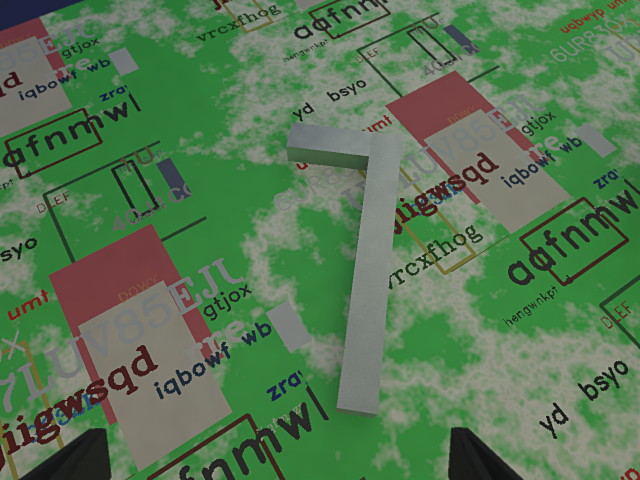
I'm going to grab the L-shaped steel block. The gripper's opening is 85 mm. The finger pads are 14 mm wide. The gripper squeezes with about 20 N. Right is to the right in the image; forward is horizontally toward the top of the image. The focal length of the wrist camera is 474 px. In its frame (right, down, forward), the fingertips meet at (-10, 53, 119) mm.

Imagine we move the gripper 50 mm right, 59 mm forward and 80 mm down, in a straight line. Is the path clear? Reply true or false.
true

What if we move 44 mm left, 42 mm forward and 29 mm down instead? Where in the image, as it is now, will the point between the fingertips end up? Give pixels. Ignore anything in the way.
(164, 322)

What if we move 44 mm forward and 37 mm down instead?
(291, 325)
